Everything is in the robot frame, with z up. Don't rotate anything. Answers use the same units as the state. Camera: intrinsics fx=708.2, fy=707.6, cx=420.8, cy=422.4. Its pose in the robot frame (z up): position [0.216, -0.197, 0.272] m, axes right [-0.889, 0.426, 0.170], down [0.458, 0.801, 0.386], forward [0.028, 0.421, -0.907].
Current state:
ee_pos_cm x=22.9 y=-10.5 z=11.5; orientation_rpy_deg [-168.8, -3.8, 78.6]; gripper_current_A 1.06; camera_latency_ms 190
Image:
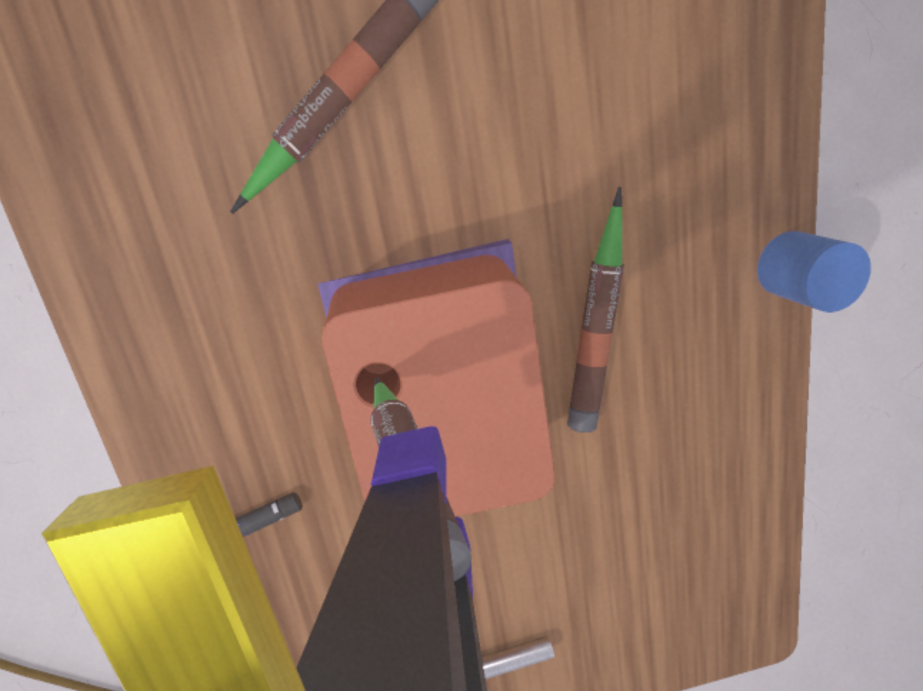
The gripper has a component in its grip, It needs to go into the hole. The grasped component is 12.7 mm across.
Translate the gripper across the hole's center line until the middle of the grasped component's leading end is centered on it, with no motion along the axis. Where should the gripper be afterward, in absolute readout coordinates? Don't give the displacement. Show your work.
Now at x=22.9 y=-10.5 z=11.5
Move by x=0.1 y=0.2 z=0.0
x: 22.9 + 0.1 = 23.0
y: -10.5 + 0.2 = -10.3
z: 11.5 + 0.0 = 11.5
Answer: x=23.0 y=-10.3 z=11.5
